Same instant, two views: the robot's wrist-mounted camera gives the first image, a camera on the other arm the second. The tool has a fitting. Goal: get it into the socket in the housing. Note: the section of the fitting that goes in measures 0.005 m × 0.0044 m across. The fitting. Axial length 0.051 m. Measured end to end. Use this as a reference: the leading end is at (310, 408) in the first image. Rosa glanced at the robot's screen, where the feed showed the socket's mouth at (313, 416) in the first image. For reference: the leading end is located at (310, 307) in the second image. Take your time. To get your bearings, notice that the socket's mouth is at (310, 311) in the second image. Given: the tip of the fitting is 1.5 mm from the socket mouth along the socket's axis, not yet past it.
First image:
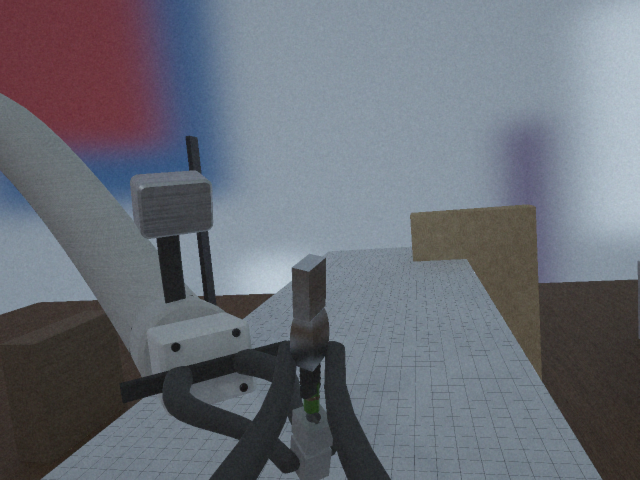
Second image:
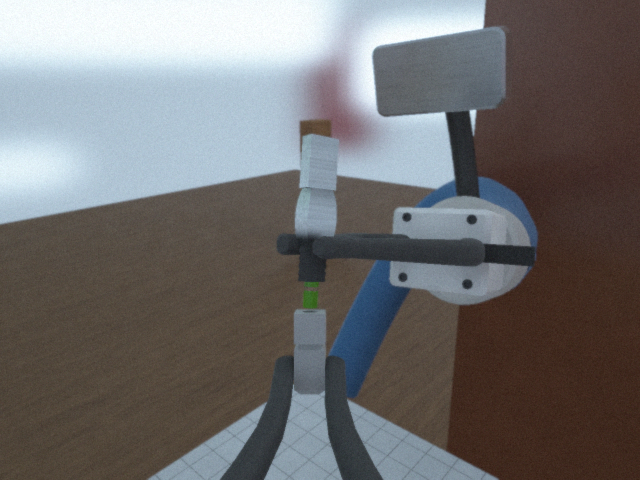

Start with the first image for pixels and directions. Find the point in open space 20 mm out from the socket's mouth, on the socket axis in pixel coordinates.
(317, 364)

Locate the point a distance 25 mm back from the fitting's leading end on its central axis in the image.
(310, 342)

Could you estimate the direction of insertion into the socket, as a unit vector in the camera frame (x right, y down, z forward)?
[-0.07, 0.92, 0.40]

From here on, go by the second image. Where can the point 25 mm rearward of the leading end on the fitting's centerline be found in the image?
(315, 224)

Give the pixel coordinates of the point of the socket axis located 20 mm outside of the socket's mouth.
(310, 246)

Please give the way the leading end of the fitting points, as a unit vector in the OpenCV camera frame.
[-0.06, 1.00, 0.01]

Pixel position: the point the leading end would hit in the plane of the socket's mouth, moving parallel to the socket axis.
(310, 312)

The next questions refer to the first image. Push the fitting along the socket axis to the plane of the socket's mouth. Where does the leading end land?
(310, 412)

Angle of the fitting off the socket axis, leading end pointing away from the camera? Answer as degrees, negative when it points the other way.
0

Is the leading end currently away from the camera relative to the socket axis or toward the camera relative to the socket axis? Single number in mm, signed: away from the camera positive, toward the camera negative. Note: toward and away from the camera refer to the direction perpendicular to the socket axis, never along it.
+1.6

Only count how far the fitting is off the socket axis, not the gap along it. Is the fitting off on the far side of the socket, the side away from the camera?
Yes

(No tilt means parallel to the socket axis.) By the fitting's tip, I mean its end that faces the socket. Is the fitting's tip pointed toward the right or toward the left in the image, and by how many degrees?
Toward the right, 4°

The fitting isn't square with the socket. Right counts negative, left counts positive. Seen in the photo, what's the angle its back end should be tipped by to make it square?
-4°

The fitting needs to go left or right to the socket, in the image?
Right

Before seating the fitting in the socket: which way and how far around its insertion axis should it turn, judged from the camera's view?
clockwise 33°

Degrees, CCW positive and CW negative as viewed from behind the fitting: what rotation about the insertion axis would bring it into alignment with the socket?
-33°

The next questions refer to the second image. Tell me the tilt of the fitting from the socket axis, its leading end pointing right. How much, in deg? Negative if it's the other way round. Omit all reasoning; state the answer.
-4
